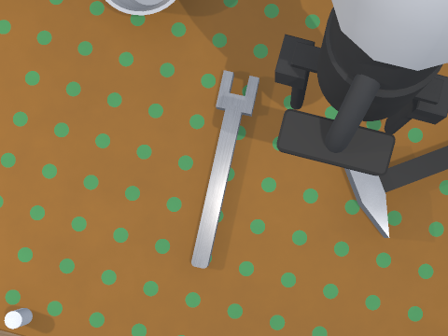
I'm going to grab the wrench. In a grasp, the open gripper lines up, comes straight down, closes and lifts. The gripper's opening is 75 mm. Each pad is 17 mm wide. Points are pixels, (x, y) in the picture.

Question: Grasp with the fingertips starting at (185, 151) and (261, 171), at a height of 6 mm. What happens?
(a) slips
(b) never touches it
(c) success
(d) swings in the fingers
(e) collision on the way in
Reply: a
